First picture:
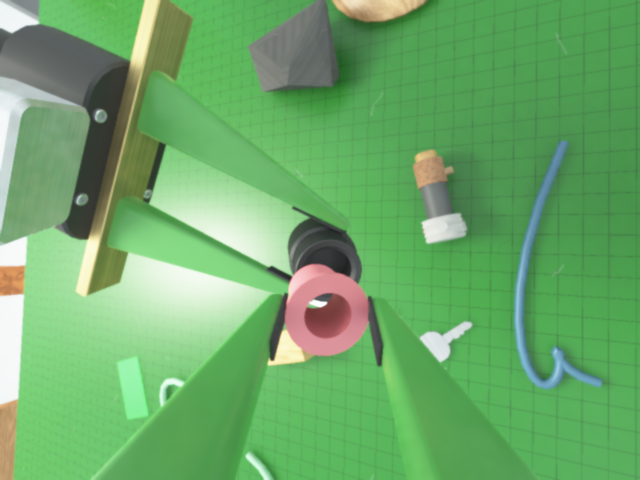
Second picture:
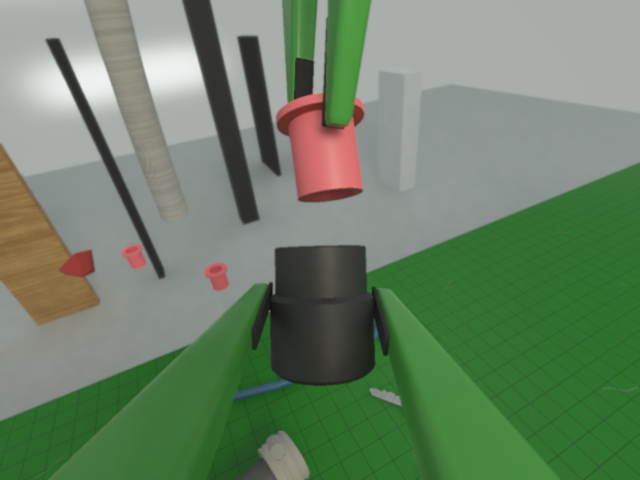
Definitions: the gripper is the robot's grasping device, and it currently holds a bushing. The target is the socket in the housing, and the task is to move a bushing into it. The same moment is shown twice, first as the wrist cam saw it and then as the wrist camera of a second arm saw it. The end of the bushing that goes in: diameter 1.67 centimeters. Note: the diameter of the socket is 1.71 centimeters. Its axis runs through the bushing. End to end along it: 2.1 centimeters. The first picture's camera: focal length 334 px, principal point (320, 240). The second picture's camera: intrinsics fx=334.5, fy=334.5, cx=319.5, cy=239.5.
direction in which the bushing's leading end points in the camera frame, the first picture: [-0.18, -0.19, 0.97]
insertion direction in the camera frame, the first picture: [-0.13, -0.28, 0.95]
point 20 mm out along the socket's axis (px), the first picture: (339, 296)
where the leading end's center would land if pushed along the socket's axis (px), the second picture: (331, 245)
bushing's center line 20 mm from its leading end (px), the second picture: (320, 119)
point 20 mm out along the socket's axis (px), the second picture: (318, 173)
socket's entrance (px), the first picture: (329, 272)
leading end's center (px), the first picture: (314, 289)
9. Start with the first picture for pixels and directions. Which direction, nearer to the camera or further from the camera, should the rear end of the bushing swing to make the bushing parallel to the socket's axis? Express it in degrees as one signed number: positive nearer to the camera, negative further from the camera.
-4.4
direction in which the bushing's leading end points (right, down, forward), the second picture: [0.13, 0.99, -0.05]
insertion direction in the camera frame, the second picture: [0.02, 1.00, -0.04]
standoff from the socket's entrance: 12.8 mm
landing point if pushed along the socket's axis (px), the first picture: (310, 274)
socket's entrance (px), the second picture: (320, 246)
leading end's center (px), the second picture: (330, 195)
